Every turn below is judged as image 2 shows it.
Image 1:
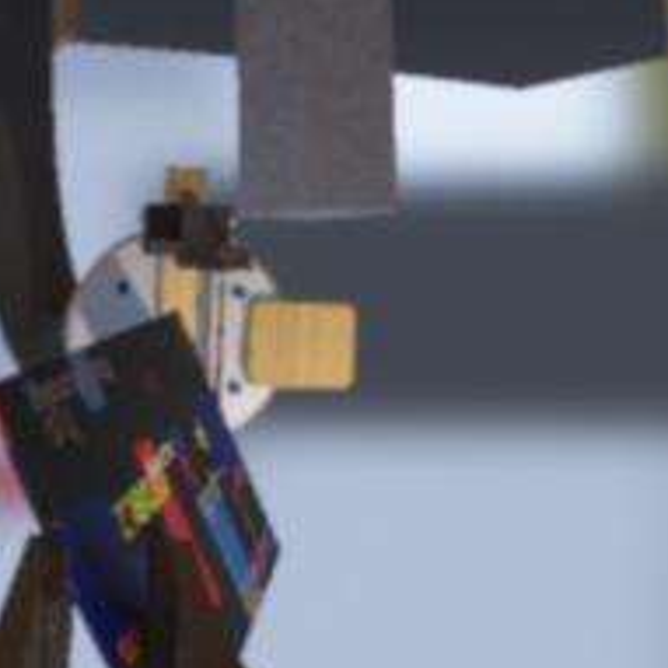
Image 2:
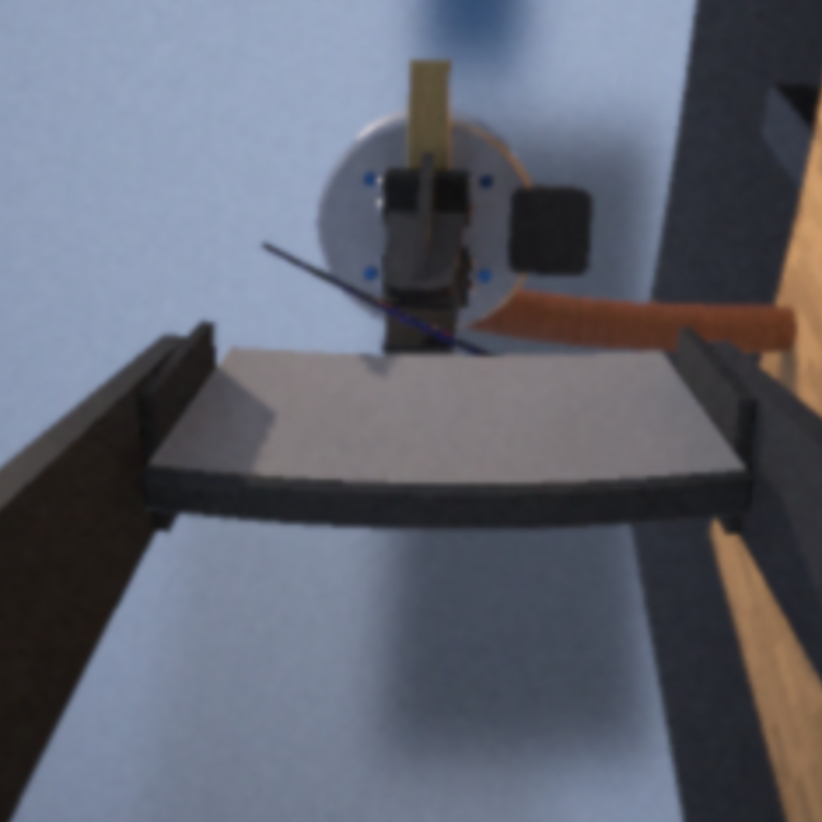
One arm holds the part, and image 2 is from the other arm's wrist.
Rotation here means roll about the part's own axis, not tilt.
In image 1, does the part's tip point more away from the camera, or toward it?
away
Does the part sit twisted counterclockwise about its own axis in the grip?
no
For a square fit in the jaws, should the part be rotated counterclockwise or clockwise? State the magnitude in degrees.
26° counterclockwise
